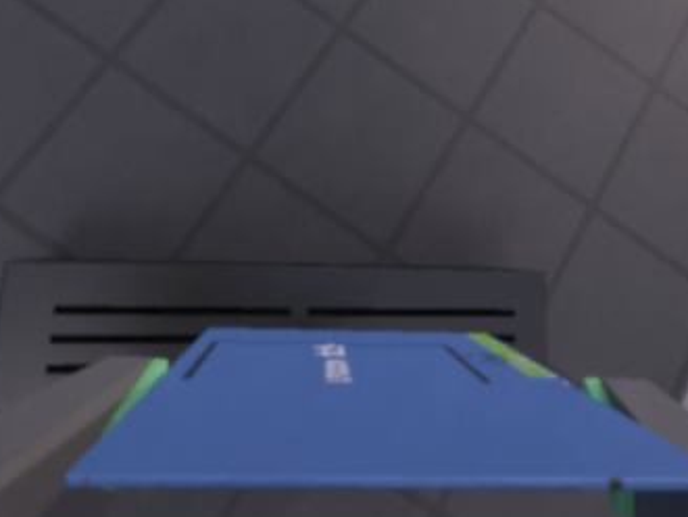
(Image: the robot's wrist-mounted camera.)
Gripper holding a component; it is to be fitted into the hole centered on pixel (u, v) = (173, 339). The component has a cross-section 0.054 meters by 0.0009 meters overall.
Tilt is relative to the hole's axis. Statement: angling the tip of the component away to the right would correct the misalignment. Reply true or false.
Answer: false
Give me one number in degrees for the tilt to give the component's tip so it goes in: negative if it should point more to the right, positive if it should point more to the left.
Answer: +8°
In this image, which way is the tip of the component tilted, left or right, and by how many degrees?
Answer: Right, 8 degrees
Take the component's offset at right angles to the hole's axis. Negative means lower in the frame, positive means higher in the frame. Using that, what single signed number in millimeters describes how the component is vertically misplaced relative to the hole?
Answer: +5.0 mm
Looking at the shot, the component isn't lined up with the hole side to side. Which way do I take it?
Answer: Left
